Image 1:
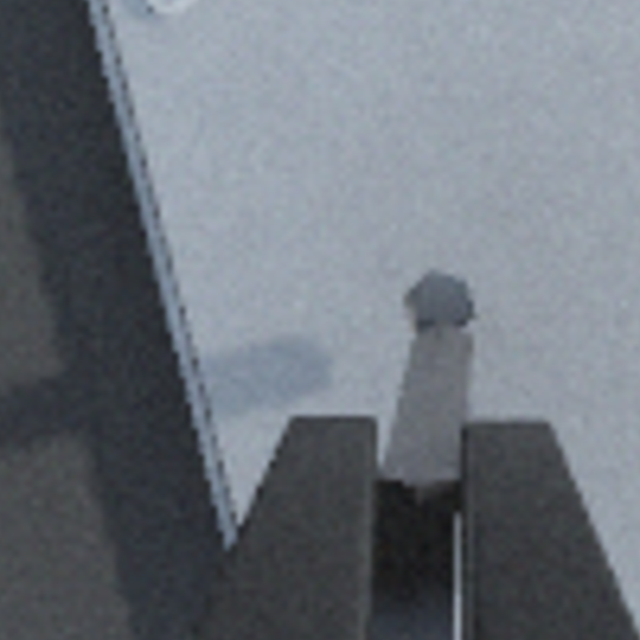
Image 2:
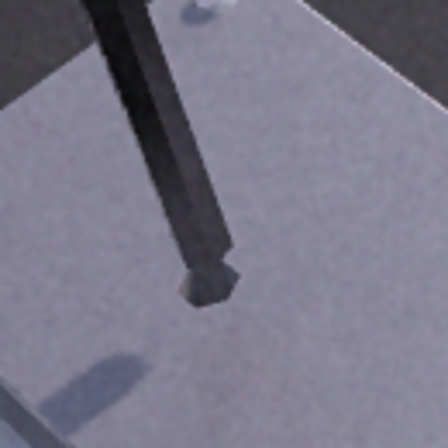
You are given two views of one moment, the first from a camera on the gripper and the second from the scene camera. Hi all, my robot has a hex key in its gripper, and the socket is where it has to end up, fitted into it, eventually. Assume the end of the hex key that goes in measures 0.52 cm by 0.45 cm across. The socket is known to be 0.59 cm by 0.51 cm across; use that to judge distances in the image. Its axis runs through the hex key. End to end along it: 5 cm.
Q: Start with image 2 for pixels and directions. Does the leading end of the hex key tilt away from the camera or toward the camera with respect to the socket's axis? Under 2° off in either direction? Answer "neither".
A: neither
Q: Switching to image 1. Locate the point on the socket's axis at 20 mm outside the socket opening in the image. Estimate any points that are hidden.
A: [429, 357]
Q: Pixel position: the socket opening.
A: [439, 306]
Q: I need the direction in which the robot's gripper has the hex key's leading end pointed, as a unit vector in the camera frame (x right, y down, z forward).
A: [0.03, -0.05, 1.00]
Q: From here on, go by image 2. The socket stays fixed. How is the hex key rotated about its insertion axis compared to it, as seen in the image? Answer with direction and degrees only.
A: clockwise 15 degrees
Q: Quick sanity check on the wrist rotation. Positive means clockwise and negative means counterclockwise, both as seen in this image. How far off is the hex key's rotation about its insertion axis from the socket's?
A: 15°
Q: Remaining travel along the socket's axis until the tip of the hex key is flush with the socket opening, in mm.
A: 6 mm
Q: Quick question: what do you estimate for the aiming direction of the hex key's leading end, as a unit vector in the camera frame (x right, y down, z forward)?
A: [0.22, 0.52, 0.83]
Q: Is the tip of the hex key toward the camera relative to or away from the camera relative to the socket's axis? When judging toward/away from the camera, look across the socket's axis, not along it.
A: toward
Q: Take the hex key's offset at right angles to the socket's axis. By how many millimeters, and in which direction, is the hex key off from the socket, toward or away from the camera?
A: 2 mm toward the camera
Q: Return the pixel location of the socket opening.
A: [208, 283]
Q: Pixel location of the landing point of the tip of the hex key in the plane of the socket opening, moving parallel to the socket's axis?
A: [224, 298]
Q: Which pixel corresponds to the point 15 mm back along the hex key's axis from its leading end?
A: [159, 125]
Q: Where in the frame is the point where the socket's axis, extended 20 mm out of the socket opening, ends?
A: [147, 121]
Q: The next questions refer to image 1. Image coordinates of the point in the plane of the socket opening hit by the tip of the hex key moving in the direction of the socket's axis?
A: [445, 337]
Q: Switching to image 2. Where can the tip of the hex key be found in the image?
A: [205, 249]
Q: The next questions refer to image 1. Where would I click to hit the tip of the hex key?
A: [443, 353]
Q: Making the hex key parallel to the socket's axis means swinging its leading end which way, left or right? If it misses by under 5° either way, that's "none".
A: none
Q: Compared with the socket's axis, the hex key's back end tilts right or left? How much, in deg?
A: 0°
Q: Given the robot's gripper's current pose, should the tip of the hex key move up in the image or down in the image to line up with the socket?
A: up
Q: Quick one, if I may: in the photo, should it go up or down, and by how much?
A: Up, 2 mm
